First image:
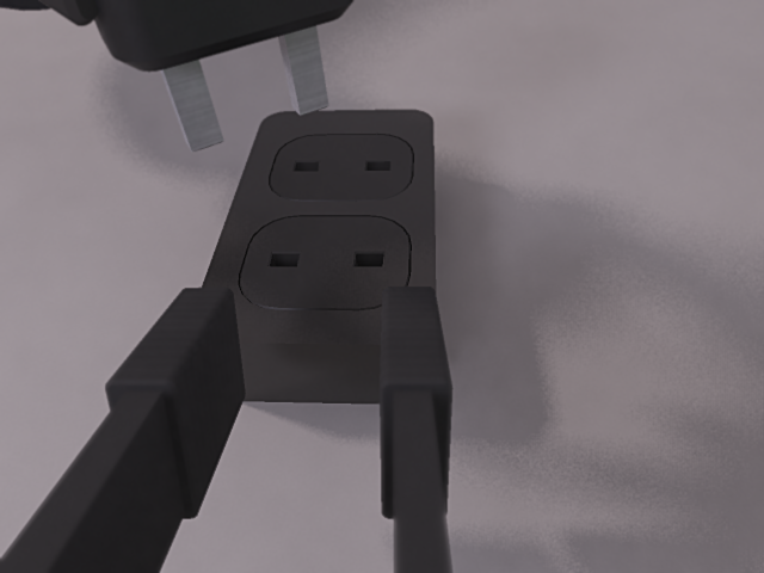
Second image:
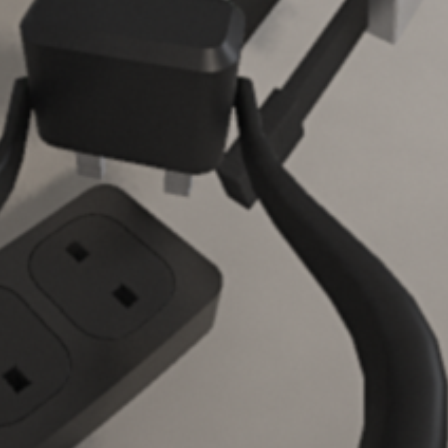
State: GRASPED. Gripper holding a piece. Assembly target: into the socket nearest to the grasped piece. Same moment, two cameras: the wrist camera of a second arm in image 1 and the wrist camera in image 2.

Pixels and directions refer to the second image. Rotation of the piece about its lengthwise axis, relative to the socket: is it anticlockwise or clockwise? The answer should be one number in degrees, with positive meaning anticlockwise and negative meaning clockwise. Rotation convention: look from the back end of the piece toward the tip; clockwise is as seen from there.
32
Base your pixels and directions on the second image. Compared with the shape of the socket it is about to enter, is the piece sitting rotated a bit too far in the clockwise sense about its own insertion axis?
No
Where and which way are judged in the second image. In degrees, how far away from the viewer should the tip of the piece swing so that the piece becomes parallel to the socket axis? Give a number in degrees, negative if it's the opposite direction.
-3
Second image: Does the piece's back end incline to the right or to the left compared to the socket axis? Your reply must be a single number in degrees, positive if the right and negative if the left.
0
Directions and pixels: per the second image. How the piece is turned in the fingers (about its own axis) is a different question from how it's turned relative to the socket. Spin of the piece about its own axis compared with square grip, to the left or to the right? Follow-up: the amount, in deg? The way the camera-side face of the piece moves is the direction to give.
left, 14°
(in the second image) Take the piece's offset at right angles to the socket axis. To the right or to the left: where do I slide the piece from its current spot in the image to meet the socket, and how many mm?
To the left, 10.6 mm
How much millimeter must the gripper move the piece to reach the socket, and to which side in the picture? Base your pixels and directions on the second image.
10.6 mm to the left
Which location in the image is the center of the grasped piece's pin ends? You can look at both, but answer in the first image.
(259, 125)
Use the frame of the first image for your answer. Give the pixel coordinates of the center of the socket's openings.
(326, 258)
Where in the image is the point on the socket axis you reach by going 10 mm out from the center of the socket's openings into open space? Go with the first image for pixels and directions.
(321, 229)
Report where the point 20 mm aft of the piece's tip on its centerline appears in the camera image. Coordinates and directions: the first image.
(233, 20)
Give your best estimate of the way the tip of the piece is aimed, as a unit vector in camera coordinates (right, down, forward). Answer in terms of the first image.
[0.08, 0.71, 0.70]
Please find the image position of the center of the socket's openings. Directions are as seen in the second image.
(100, 272)
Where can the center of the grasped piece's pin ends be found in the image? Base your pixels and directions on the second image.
(134, 181)
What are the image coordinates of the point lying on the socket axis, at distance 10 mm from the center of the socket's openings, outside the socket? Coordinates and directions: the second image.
(98, 255)
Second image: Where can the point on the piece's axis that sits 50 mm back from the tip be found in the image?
(132, 22)
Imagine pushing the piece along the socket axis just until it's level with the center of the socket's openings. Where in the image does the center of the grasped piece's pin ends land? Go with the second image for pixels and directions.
(135, 272)
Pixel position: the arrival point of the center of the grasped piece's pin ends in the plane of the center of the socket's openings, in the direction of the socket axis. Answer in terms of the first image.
(294, 280)
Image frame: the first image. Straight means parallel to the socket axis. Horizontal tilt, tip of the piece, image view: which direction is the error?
Right
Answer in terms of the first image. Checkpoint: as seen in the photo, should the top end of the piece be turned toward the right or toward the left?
right
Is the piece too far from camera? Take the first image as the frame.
No
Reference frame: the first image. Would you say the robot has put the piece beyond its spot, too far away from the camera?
No
